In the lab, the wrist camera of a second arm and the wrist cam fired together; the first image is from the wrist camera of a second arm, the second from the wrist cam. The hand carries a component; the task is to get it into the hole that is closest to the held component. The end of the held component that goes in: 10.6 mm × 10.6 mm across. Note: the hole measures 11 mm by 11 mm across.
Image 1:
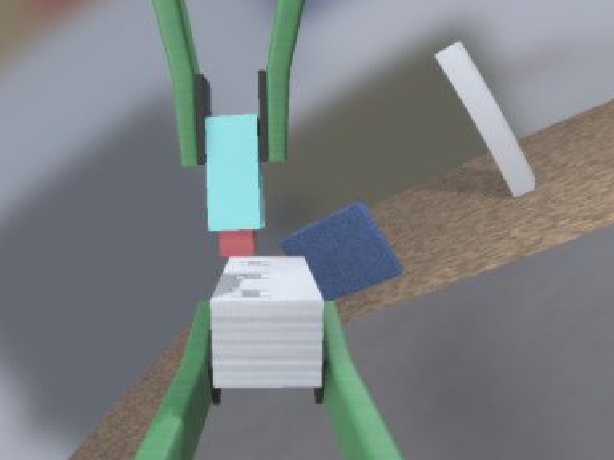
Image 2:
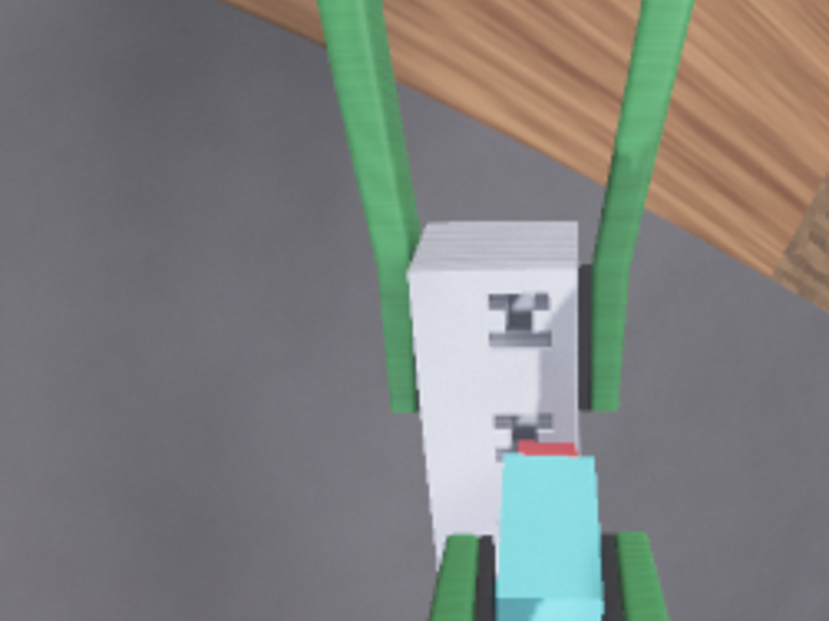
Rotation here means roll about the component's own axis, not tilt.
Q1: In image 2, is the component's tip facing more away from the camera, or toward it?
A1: away

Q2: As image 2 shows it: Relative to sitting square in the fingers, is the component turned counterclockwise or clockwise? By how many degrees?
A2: 3° clockwise

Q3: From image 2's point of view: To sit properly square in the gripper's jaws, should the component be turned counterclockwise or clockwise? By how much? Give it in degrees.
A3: 3° counterclockwise
